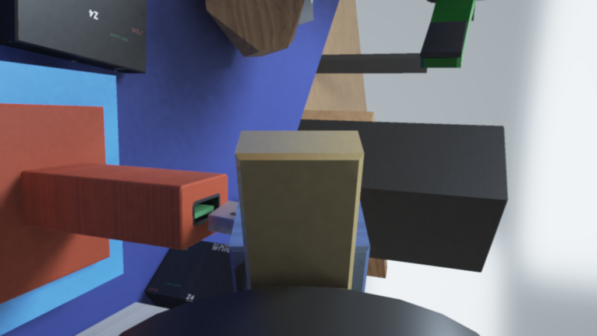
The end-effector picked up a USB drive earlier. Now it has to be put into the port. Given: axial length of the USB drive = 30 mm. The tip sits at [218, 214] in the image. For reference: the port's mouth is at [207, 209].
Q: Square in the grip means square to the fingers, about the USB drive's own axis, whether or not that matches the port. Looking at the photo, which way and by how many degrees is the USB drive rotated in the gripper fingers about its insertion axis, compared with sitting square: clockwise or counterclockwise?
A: clockwise, 16°
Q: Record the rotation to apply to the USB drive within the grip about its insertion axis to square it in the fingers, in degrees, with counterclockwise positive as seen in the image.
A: +16°
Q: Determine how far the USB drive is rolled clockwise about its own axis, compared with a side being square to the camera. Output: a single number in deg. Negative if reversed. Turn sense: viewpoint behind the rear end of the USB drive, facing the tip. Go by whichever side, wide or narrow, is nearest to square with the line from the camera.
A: -25
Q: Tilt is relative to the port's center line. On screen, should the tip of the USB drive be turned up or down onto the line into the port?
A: down
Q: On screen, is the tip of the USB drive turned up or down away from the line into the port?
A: up
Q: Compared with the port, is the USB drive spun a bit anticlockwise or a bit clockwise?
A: anticlockwise
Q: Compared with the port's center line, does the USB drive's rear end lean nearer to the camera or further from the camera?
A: further
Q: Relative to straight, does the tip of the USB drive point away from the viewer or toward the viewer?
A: toward
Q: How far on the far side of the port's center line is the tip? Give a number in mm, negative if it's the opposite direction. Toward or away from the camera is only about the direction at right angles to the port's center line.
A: 1.6
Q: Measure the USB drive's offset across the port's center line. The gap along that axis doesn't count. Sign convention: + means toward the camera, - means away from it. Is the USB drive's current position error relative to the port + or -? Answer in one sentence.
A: The error is -.
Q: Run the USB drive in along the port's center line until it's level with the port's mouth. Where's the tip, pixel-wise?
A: [209, 213]
